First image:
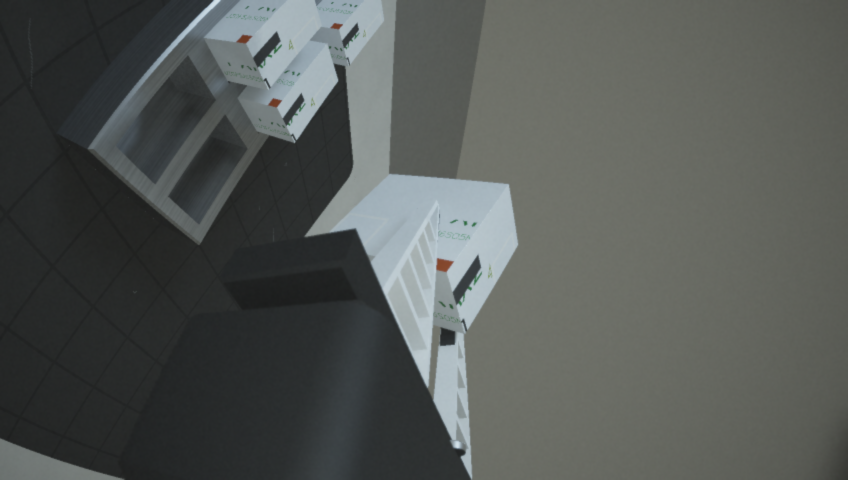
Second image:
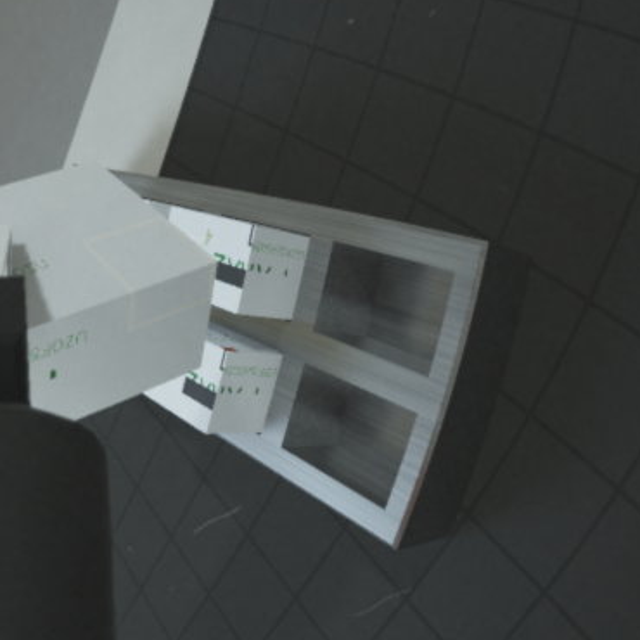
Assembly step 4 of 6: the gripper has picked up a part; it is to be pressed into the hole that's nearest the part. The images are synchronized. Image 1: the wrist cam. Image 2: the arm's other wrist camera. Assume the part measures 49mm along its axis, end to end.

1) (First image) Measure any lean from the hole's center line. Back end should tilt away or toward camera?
away
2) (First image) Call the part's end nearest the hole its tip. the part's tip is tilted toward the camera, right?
no
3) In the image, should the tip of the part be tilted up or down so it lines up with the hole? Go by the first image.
up
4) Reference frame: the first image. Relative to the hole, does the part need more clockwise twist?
No.
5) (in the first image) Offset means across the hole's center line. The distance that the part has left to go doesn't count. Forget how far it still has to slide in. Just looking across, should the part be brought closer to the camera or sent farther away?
closer
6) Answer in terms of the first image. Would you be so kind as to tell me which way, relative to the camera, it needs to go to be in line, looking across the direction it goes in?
Toward the camera
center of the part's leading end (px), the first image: (367, 233)
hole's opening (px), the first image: (210, 170)
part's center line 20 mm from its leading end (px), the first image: (411, 241)
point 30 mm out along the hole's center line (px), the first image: (259, 189)
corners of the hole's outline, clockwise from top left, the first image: (225, 114), (247, 148), (199, 224), (167, 196)
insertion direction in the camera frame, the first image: [-0.91, -0.34, 0.22]
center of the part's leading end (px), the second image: (147, 258)
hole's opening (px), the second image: (379, 304)
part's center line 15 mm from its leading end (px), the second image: (84, 280)
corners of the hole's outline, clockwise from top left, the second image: (333, 240), (455, 271), (428, 377), (312, 331)
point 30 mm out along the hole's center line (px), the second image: (309, 293)
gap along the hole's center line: 80.6 mm
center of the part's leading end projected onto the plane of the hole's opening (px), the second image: (380, 295)
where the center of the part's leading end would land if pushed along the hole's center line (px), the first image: (213, 172)
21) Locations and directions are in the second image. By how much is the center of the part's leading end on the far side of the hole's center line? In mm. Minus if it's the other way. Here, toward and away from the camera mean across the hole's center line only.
0.0
